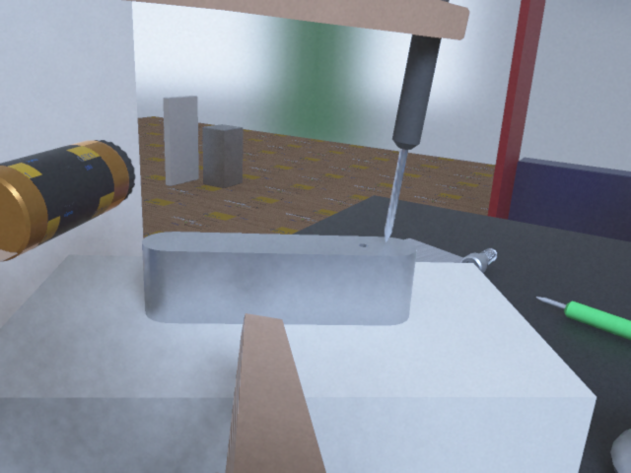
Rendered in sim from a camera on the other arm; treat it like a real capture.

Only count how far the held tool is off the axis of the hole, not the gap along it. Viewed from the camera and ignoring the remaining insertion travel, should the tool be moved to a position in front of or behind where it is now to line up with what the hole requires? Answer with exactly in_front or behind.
in_front
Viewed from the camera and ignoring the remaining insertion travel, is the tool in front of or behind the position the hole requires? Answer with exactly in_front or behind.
behind
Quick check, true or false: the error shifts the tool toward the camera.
False
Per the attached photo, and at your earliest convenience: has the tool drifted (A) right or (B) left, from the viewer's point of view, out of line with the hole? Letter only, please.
A
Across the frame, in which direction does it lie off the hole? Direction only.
right
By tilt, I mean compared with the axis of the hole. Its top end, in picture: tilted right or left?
right
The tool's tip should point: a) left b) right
b
